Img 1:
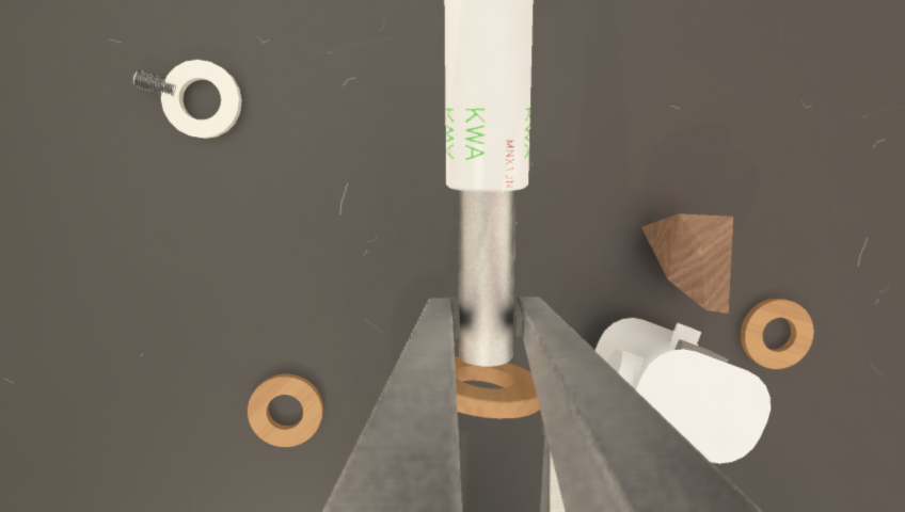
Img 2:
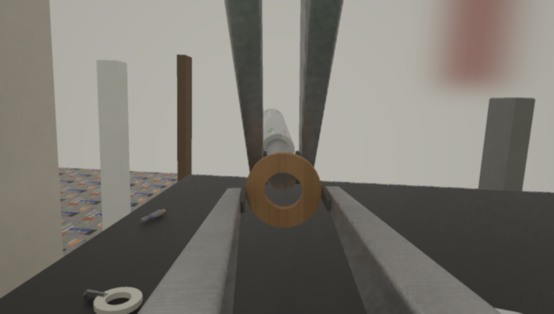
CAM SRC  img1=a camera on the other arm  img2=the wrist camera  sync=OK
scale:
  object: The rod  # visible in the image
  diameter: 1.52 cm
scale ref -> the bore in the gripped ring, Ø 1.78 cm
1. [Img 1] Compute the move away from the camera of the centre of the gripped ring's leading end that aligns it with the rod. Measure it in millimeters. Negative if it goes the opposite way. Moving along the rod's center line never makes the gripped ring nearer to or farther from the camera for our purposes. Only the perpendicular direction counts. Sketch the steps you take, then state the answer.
Img 1: leading end at (484, 376), rod at (485, 354)
Img 2: leading end at (283, 188), rod at (282, 175)
Let g be the gap along the axis, d the offset away from img 1's camera, and s the offset to the right in img 1
s ≈ -0.4 mm
In img 1 it looks 6.3 mm out along the axis: 0.91 g - 0.4 d = 6.3
In img 2 it looks 6.1 mm out along the axis: 0.34 g + 0.93 d + 0.12 s = 6.1
Solving: g = 8.5 mm, d = 3.5 mm
=> -3.5
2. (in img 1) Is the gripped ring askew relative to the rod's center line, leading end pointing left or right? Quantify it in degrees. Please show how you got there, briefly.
Leading end at (484, 376)
10 mm back along its center line: (479, 409)
If it were straight, that would be at (483, 407)
The difference has a component of 4.2 px left
At about 3.4 px/mm, that's 4.2 / 3.4 = 1.2 mm
Its rear end leans asin(1.2 / 10) = 7° that way, so its leading end points right
=> 7 deg right
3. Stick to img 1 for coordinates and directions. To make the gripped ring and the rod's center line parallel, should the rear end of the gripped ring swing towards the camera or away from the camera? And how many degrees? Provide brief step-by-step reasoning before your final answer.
Leading end at (484, 376)
10 mm back along its center line: (479, 409)
If it were straight, that would be at (483, 407)
The difference has a component of 1.8 px towards the camera
At about 1.69 px/mm, that's 1.8 / 1.69 = 1.1 mm
Its rear end leans asin(1.1 / 10) = 6° that way, so its leading end points away from the camera
=> 6 deg away
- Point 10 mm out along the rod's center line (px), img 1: (485, 387)
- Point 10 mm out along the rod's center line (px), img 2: (284, 182)
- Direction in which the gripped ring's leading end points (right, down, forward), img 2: [0.08, -0.19, 0.98]
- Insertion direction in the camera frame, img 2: [-0.05, -0.28, 0.96]
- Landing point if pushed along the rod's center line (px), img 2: (282, 182)
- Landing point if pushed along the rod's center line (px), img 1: (484, 349)
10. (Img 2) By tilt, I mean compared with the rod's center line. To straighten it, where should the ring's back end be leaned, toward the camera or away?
It should be leaned away from the camera.
